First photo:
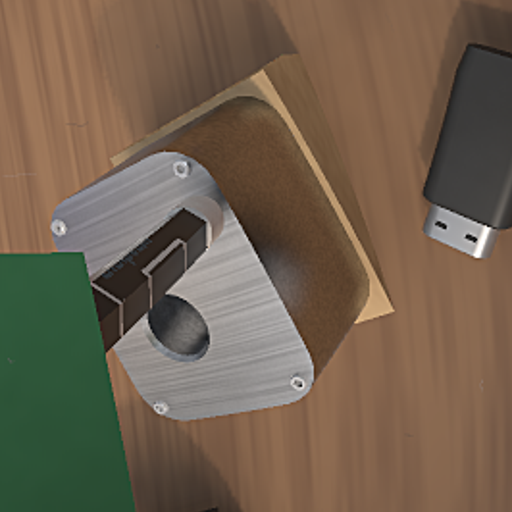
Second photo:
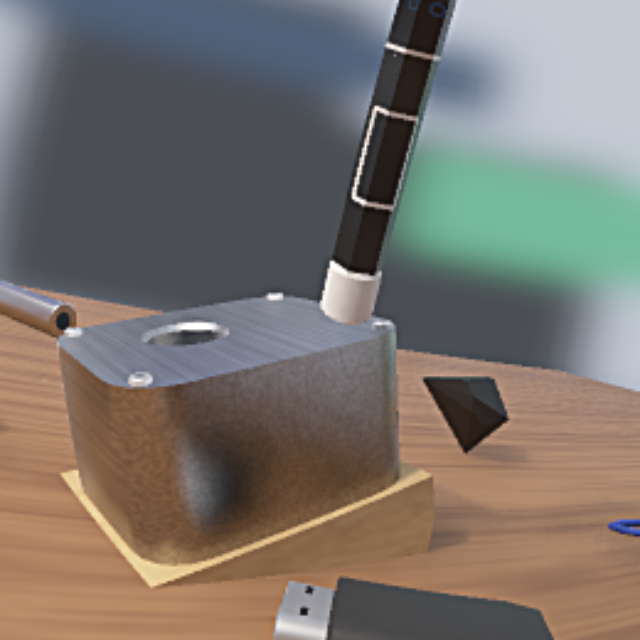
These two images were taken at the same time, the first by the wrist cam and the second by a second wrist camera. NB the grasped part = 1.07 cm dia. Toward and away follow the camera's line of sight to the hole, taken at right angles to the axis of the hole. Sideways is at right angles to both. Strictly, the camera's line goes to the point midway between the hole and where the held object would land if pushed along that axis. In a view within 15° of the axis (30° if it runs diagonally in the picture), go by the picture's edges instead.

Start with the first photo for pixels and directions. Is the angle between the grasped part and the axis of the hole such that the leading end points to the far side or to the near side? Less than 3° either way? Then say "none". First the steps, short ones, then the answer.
If it were straight, the grasped part would be seen about 41° from end-on
It's seen about 22° from end-on
Its back end leans 41 - 22 = 19° to the near side, so its leading end points to the far side
Final answer: far side

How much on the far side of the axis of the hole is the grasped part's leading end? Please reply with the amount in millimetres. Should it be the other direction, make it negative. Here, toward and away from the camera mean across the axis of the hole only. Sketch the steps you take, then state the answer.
The first photo: leading end at (200, 219), hole at (174, 328)
The second photo: leading end at (345, 314), hole at (185, 333)
Let g be the gap along the axis, d the offset away from the first photo's camera, and s the offset downward in the first photo
s ≈ -14.0 mm
In the first photo it looks -19.3 mm out along the axis: 0.75 g + 0.67 d + 0.03 s = -19.3
In the second photo it looks 1.0 mm out along the axis: 0.97 g + 0.18 d - 0.16 s = 1.0
Solving: g = 5.0 mm, d = -33.8 mm
Final answer: -33.8
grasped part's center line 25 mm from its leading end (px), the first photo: (160, 256)
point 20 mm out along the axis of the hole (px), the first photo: (124, 375)
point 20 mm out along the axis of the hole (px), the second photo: (178, 242)
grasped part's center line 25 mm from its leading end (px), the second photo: (373, 200)
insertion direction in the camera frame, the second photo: [0.00, 0.99, 0.17]
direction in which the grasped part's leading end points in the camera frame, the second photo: [-0.28, 0.90, 0.33]
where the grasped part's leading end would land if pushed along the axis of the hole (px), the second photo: (346, 337)
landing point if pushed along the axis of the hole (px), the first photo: (212, 208)

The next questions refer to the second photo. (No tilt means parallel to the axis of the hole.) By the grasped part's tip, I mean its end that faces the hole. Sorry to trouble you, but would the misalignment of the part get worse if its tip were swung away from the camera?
Yes

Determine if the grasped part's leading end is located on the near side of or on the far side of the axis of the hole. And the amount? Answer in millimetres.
near side, 12.3 mm

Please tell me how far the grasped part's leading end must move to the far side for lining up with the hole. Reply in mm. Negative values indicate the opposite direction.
12.3
